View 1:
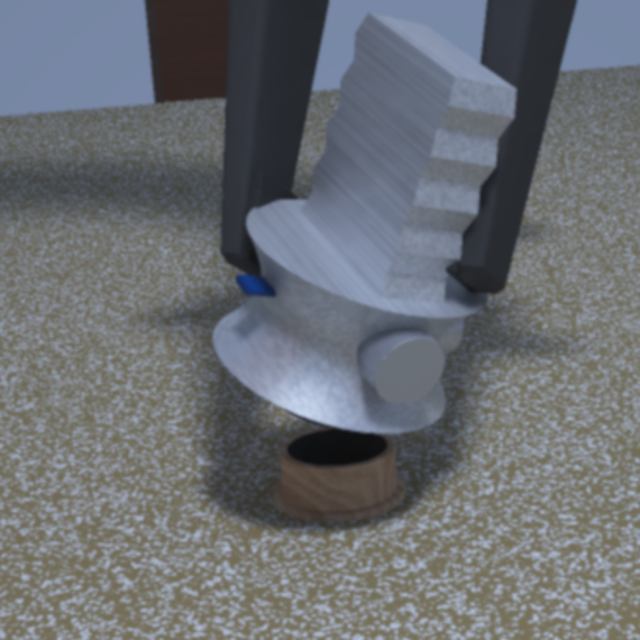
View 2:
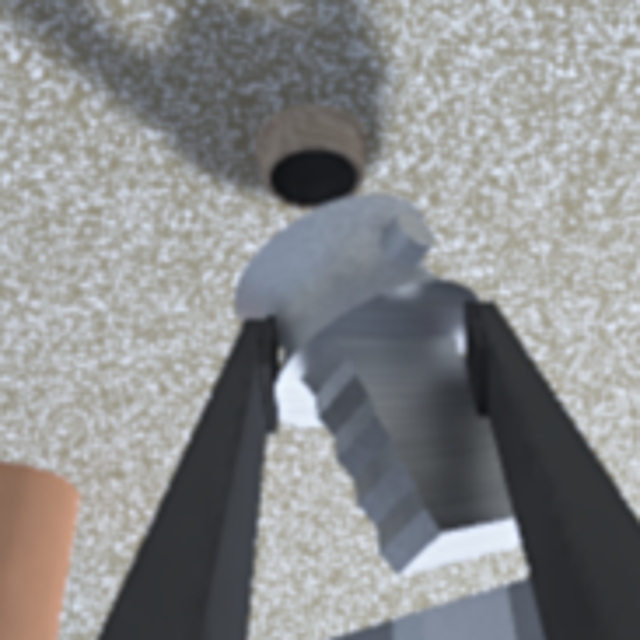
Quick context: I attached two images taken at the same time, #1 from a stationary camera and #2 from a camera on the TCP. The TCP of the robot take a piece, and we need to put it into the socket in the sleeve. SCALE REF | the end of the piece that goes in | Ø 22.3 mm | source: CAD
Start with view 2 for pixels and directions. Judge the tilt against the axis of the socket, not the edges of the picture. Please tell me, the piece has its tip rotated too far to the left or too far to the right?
Too far to the left.

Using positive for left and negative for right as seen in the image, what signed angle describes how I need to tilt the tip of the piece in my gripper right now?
-22°

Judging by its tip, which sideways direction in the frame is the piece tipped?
Left

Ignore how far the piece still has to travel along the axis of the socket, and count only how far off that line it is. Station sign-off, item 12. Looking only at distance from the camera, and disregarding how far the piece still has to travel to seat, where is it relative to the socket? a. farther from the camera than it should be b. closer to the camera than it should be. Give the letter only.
a

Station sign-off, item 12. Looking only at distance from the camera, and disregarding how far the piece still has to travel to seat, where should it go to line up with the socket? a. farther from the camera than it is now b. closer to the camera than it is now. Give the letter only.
b

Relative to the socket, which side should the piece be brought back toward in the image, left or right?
Left

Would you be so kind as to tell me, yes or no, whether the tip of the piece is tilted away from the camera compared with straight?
Yes

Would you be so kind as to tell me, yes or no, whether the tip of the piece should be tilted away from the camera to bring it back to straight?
No

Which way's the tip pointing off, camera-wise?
Away from the camera.
